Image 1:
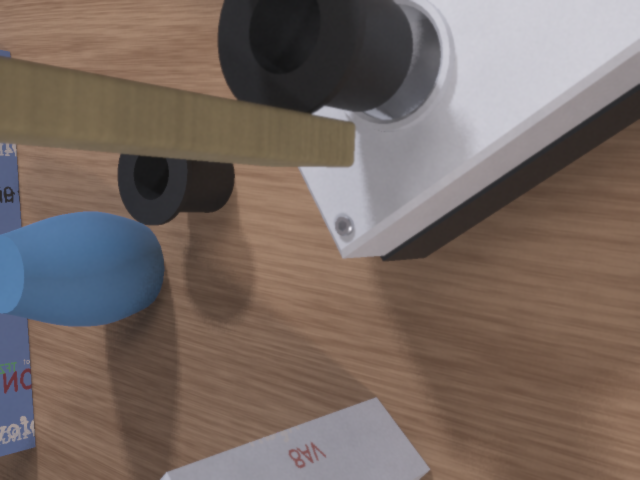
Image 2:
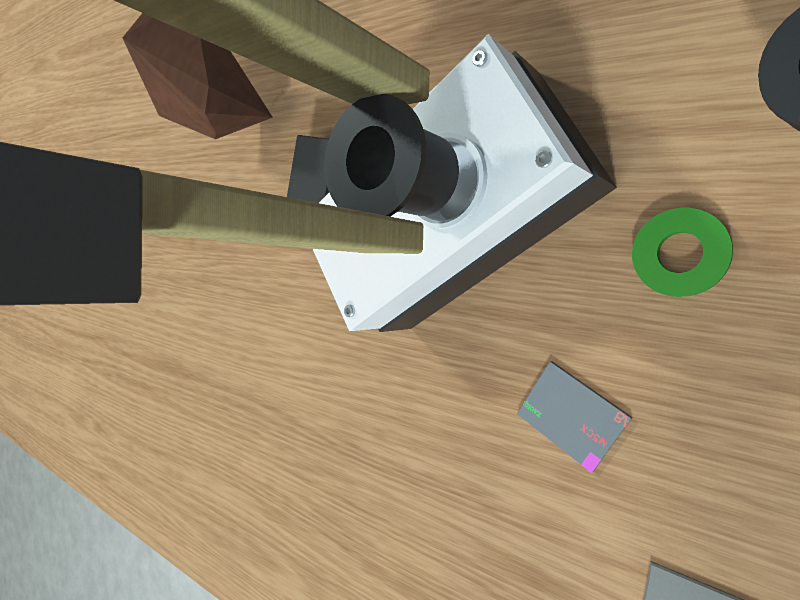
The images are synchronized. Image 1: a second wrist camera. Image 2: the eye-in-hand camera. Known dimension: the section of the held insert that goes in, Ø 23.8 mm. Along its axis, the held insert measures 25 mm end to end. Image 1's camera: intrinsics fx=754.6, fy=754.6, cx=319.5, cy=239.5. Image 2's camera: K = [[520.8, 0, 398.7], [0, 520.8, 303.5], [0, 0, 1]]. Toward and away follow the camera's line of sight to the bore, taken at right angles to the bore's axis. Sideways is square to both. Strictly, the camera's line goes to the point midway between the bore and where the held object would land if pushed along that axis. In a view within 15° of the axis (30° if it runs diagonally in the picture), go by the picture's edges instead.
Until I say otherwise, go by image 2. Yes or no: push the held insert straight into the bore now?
Yes. It's lined up and straight, so slide it straight in.
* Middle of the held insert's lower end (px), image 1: (361, 53)
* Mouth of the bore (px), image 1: (387, 61)
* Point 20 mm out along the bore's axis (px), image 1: (332, 43)
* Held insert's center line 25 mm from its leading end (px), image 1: (284, 27)
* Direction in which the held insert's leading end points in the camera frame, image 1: [0.59, -0.02, 0.81]
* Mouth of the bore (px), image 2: (440, 180)
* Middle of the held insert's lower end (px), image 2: (423, 175)
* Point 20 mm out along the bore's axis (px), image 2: (403, 168)
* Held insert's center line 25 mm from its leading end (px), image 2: (370, 158)
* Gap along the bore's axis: 9.7 mm
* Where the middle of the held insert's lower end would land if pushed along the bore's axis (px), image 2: (441, 181)
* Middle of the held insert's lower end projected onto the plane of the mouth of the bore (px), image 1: (386, 61)
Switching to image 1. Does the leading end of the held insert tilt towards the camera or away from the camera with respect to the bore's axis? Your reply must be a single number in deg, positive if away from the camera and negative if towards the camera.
0
